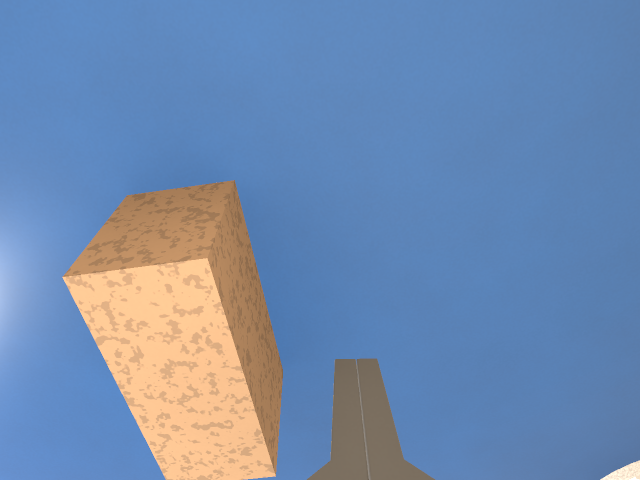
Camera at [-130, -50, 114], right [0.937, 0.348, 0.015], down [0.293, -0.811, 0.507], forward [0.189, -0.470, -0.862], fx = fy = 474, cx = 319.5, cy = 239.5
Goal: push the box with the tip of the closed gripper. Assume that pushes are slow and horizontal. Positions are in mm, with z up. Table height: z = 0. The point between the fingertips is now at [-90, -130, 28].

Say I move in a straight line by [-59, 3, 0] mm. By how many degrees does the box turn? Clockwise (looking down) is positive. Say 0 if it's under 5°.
-40

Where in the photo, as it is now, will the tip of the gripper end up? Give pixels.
[119, 299]
